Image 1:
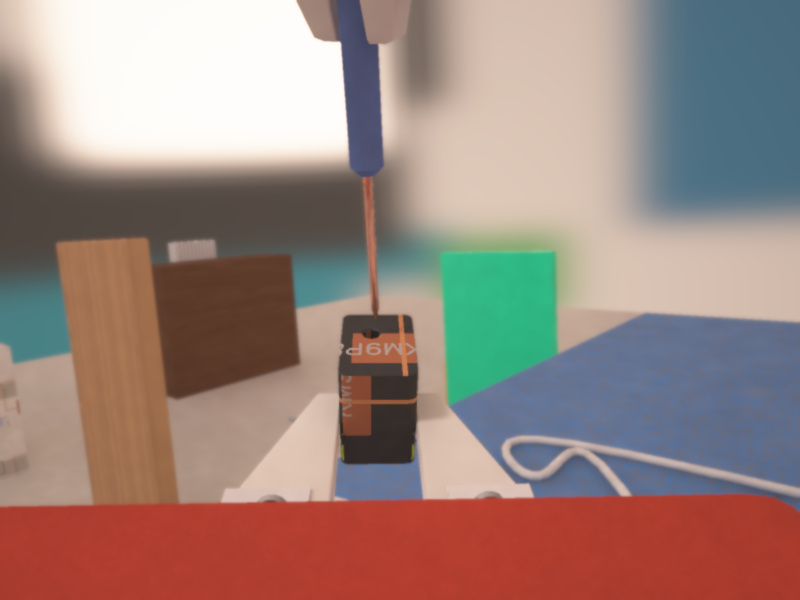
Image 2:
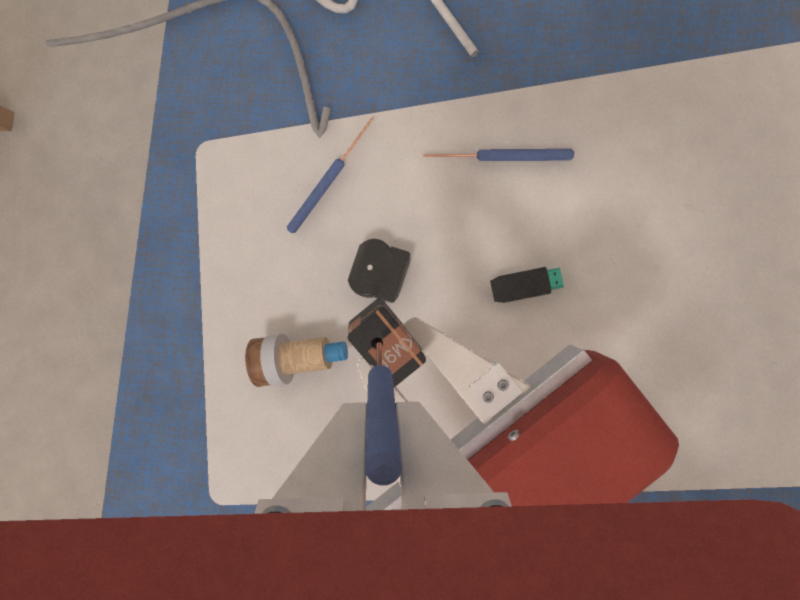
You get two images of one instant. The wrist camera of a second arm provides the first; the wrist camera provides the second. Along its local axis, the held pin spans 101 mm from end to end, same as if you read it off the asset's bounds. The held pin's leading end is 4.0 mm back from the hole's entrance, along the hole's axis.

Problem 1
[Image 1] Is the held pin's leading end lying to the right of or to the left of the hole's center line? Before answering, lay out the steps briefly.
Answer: Tip at (375, 318), hole at (371, 333)
Gap along the axis ≈ 4.0 mm
Pushed straight in, it lands at (375, 332)
Its miss has a component of 4.3 px right
Scale that way ≈ 3.85 px/mm
Offset = 4.3 / 3.85 = 1.1 mm
So: Right

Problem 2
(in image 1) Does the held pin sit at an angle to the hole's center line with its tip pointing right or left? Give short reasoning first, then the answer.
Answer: Tip at (375, 318)
50 mm back along its center line: (363, 119)
If it were straight, that would be at (376, 118)
The difference has a component of 12.7 px left
At about 4.68 px/mm, that's 12.7 / 4.68 = 2.7 mm
Its rear end leans asin(2.7 / 50) = 3° that way, so its tip points right
So: Right
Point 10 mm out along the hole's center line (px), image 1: (371, 299)
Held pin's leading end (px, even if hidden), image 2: (379, 342)
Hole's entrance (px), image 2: (377, 343)
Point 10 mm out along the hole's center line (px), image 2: (378, 349)
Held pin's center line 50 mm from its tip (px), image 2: (380, 387)
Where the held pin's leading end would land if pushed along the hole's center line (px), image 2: (378, 340)
